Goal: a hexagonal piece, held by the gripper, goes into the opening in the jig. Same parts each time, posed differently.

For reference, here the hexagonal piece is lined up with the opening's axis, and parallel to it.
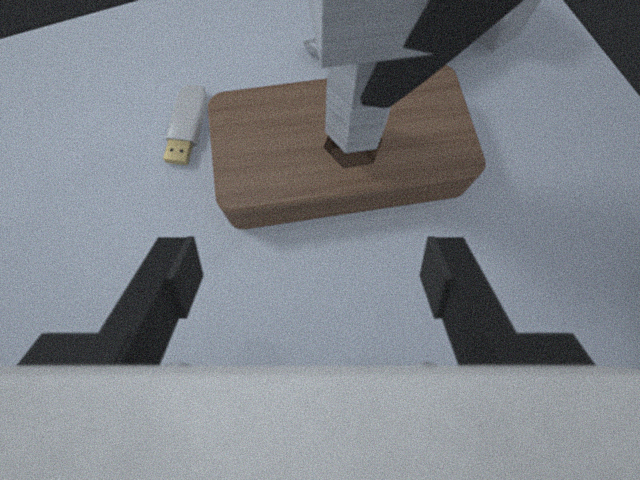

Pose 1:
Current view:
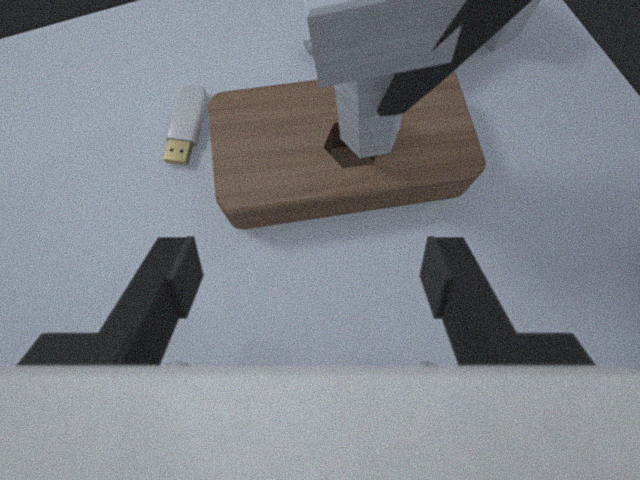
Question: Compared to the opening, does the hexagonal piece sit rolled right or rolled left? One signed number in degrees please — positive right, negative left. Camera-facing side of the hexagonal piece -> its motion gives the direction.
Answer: -2
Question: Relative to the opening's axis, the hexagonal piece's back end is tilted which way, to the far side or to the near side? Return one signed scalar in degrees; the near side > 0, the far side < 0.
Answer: 2
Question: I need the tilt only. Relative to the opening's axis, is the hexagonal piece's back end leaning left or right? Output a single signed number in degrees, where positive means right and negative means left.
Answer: -7
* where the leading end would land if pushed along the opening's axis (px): (368, 140)
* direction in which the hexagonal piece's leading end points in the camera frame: [0.12, 0.29, 0.95]

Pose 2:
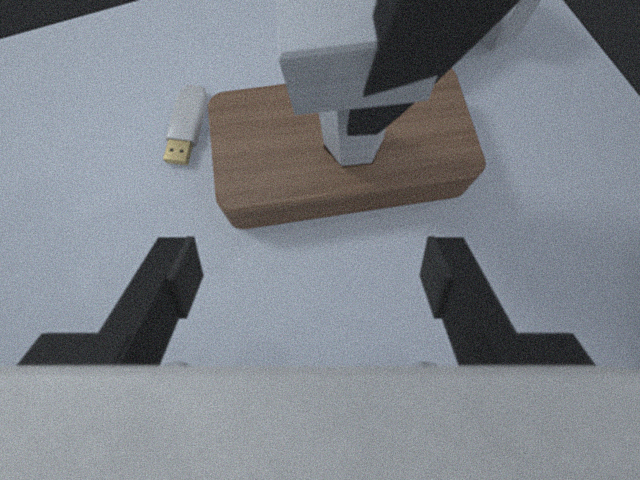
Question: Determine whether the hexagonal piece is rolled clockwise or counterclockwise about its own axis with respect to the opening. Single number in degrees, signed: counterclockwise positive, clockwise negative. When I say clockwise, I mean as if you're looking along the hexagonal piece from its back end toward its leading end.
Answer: -6
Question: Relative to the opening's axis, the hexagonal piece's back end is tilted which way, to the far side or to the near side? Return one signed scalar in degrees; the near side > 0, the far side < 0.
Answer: 7
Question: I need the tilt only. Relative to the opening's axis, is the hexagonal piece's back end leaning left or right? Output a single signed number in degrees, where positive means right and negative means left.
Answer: -4
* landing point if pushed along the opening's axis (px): (352, 147)
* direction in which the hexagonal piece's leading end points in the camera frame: [0.09, 0.19, 0.98]

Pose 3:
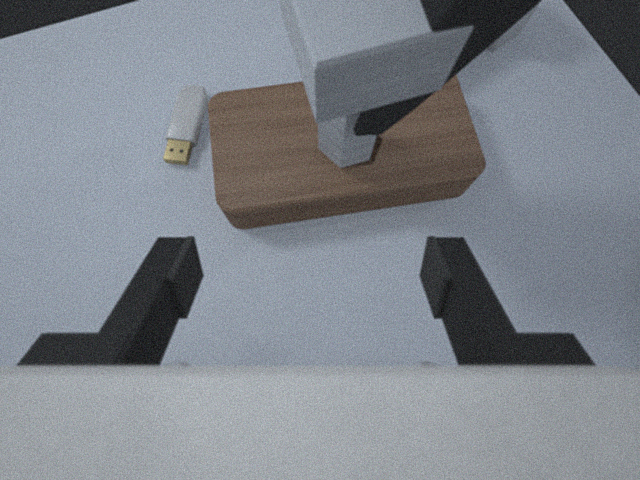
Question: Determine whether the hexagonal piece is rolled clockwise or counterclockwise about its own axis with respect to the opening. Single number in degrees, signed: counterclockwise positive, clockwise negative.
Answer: 7
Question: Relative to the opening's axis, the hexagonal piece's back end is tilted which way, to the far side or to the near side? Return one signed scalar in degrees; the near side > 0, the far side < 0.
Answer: 6
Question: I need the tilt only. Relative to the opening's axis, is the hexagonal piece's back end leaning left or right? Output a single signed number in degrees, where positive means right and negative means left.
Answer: 0
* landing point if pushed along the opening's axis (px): (346, 145)
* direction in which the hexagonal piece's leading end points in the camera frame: [0.01, 0.20, 0.98]
